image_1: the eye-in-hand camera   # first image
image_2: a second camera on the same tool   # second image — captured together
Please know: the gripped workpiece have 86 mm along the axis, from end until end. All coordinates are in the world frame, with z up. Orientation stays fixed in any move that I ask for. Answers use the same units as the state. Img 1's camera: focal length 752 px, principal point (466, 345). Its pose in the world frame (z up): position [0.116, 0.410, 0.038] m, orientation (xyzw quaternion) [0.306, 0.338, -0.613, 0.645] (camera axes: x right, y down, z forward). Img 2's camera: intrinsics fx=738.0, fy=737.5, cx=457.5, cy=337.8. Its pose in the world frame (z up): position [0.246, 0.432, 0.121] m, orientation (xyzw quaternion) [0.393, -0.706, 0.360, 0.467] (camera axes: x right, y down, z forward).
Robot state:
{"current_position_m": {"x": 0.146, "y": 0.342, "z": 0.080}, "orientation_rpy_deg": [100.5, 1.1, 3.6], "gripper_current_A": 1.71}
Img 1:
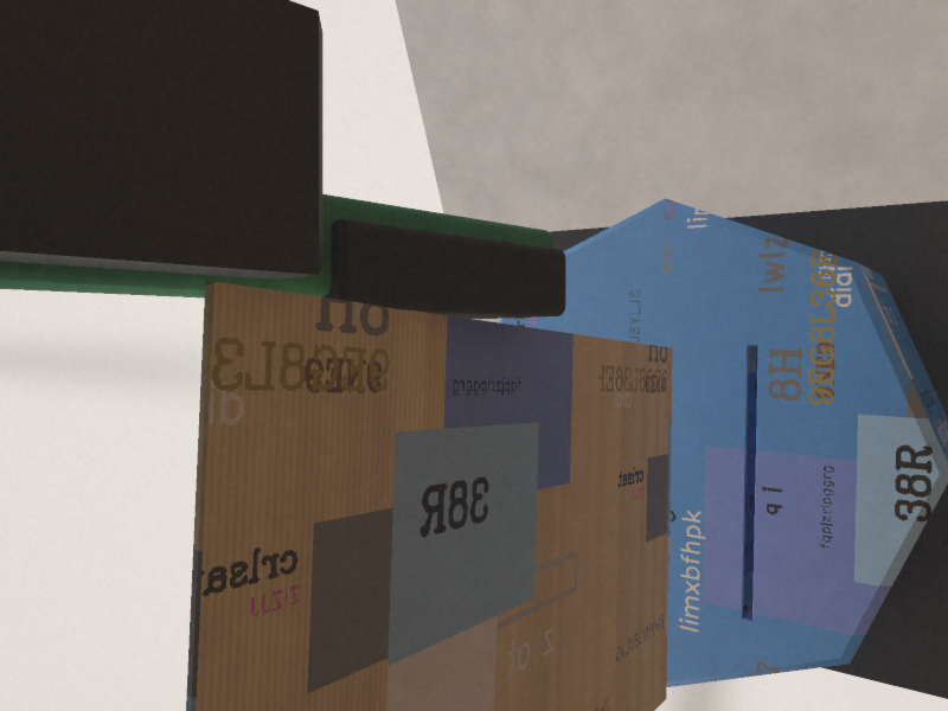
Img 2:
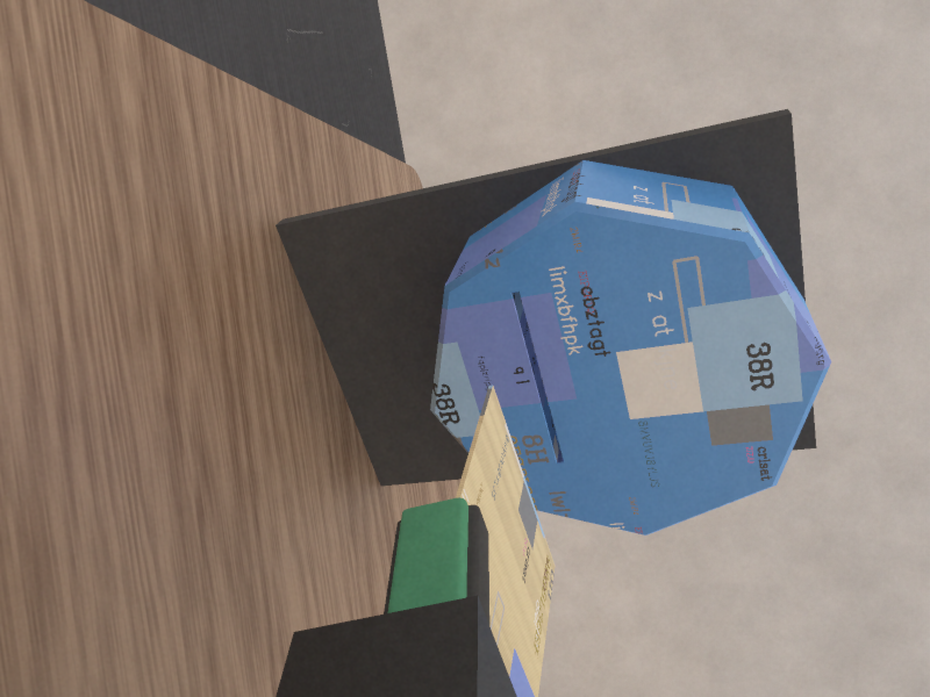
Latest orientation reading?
[100.5, 1.1, 3.6]
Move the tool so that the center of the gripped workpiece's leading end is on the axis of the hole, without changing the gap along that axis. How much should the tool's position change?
{"x": 0.000, "y": 0.000, "z": -0.001}
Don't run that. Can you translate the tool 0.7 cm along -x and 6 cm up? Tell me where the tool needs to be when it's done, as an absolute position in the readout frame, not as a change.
{"x": 0.139, "y": 0.342, "z": 0.140}
